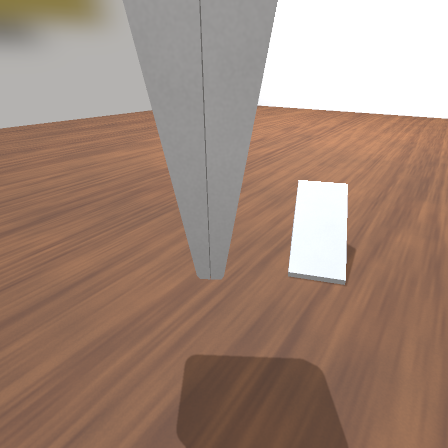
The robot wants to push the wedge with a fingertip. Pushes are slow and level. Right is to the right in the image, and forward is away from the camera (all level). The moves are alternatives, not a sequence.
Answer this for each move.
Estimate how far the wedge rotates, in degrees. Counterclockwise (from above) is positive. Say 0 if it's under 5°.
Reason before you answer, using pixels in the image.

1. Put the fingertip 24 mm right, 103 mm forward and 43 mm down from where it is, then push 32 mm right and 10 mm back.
Center of mass: (317, 230)
Path: (254, 231) to (307, 238)
Looking along the push, its line passes 8 mm right of the center of mass.
Pushing on the right turns it counterclockwise.
Answer: 17

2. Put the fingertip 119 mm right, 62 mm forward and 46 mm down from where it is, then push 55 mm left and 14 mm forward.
Center of mass: (317, 230)
Path: (442, 272) to (330, 257)
Looking along the push, its line passes 22 mm left of the center of mass.
Pushing on the left turns it clockwise.
Answer: -19

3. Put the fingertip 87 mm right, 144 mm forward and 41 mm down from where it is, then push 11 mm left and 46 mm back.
Center of mass: (317, 230)
Path: (331, 202) to (338, 231)
Looking along the push, its line passes 13 mm left of the center of mass.
Pushing on the left turns it clockwise.
Answer: -22

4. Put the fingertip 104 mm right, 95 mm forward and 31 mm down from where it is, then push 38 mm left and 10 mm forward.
Center of mass: (317, 230)
Path: (389, 219) to (321, 213)
Looking along the push, its line passes 6 mm right of the center of mass.
Pushing on the right turns it counterclockwise.
Answer: 25

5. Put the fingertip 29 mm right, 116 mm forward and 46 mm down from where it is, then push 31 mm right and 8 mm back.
Center of mass: (317, 230)
Path: (260, 224) to (308, 229)
Looking along the push, its line passes 9 mm left of the center of mass.
Pushing on the left turns it clockwise.
Answer: -21

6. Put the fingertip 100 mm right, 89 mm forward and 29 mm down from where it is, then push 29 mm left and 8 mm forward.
Center of mass: (317, 230)
Path: (388, 220) to (335, 215)
The line of the push goes through the center of mass.
That leaves almost no lever to turn it.
Answer: 0
